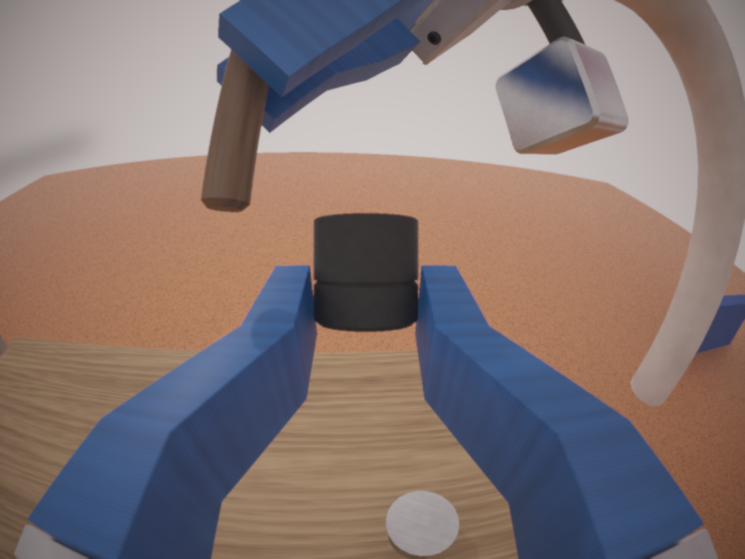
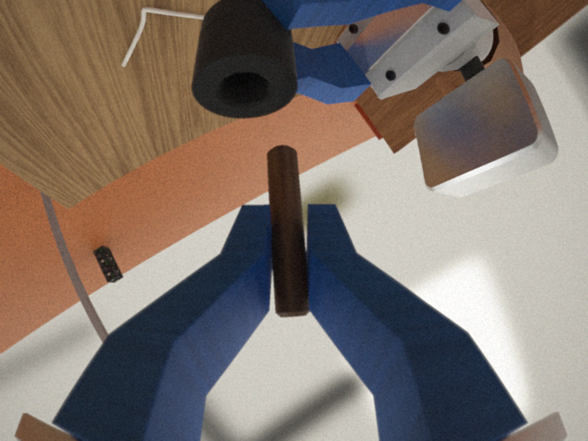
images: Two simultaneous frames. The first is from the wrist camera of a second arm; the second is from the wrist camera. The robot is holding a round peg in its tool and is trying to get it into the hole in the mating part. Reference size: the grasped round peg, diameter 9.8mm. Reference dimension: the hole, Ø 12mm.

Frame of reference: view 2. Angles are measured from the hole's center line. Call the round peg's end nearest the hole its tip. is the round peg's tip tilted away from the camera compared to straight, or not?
yes
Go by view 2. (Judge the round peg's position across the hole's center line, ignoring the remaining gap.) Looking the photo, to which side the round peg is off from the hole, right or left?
Right
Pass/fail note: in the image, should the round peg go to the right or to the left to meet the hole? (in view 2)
To the left
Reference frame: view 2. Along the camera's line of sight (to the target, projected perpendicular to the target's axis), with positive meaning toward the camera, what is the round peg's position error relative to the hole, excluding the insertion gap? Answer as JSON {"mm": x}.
{"mm": -31.2}
